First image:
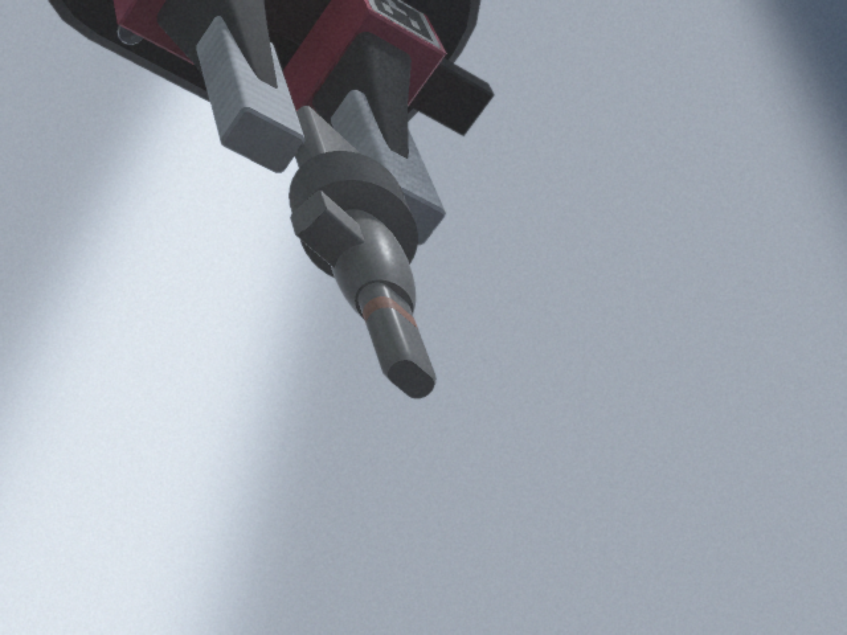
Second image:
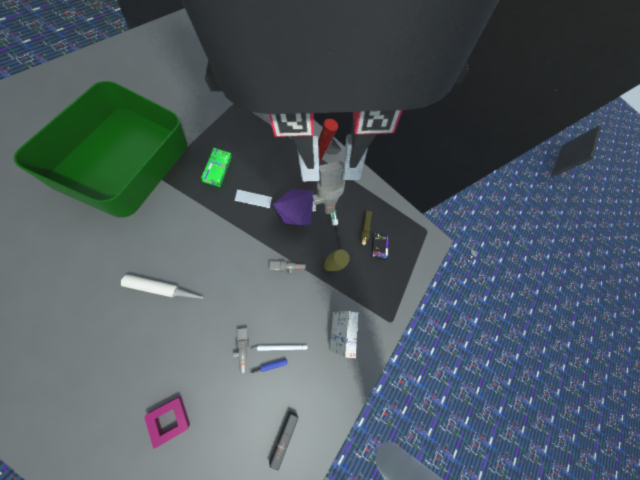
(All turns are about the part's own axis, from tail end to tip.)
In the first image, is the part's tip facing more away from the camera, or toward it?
toward
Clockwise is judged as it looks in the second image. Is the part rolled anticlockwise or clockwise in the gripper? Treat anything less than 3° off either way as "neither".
anticlockwise
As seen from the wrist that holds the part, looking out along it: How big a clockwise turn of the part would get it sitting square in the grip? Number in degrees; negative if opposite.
14
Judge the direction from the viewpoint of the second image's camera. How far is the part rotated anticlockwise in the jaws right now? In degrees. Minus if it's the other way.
14
